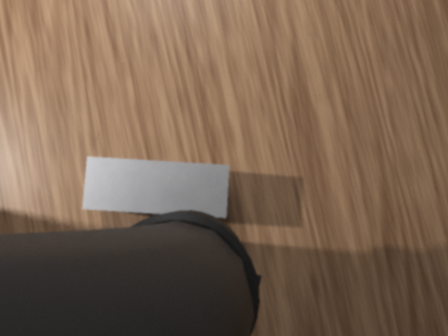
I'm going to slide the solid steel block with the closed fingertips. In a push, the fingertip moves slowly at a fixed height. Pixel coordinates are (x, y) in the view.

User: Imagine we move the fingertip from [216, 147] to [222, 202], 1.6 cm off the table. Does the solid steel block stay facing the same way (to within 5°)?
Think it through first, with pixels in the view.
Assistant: In the view, it goes mostly down.
The center of mass is at [161, 188].
The push's line passes right of the center of mass.
Pushing down, right of the center of mass, turns it clockwise.
Answer: No.
